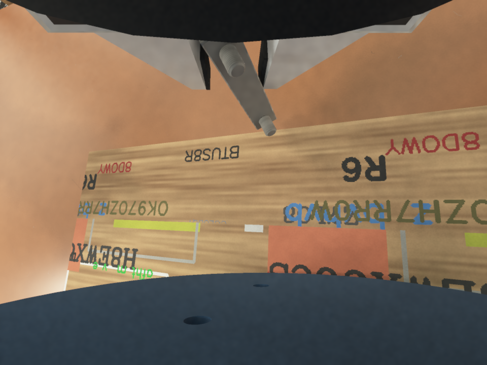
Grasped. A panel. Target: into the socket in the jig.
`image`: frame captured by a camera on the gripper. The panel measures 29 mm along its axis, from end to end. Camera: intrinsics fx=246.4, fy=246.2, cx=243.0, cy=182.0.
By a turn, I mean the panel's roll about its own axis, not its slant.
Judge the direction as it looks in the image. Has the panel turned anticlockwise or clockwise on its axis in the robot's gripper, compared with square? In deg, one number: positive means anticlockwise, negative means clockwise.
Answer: 22
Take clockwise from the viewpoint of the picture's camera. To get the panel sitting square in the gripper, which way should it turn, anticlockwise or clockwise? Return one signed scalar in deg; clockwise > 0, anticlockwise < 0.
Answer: 22
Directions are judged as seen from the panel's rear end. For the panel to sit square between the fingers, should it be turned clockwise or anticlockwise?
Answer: anticlockwise
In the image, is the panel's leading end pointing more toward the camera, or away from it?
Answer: toward
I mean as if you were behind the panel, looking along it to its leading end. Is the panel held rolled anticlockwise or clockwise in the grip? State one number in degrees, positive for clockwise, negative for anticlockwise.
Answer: 22
